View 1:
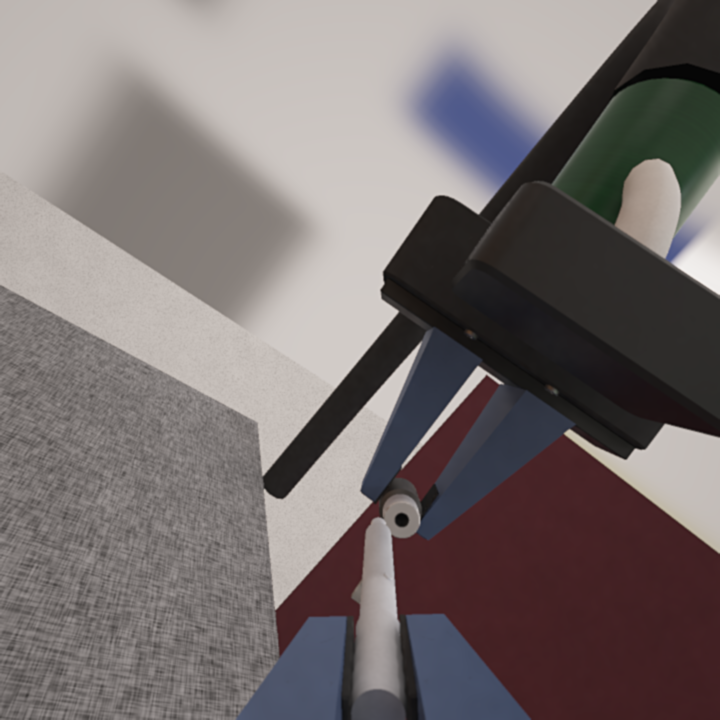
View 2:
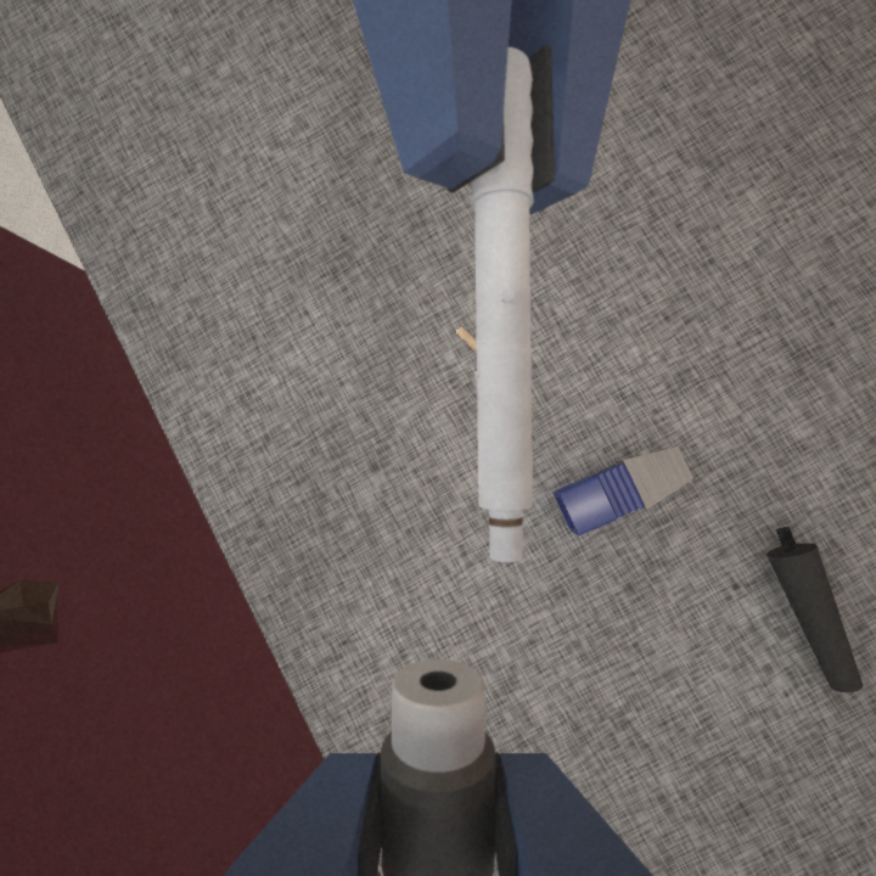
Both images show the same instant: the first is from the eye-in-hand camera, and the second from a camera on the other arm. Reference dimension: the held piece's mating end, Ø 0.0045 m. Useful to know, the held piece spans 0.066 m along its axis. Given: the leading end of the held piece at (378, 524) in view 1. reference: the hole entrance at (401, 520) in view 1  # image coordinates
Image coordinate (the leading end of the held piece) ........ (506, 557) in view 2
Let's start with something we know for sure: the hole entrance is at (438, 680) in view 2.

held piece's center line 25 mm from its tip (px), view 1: (378, 566)
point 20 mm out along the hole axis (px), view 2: (438, 536)
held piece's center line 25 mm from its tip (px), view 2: (503, 376)
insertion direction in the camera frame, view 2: [0.00, 1.00, 0.04]
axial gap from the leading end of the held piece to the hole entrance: 16.9 mm
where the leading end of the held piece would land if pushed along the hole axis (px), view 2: (505, 677)
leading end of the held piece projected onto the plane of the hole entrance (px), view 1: (378, 506)

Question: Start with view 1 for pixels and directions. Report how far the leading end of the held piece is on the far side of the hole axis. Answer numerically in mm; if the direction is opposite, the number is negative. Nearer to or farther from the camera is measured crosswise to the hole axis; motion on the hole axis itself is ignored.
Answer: -5.3

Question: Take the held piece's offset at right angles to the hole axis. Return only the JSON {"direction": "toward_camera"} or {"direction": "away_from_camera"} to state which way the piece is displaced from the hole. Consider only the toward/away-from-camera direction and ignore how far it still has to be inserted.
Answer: {"direction": "toward_camera"}

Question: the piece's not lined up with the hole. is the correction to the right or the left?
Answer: to the right

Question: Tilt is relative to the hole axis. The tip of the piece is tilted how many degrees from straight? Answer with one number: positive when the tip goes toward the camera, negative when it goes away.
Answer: +2°

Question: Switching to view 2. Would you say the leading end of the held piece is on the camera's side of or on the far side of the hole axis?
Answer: far side

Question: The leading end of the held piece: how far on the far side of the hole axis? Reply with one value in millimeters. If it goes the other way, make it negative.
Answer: 1.5
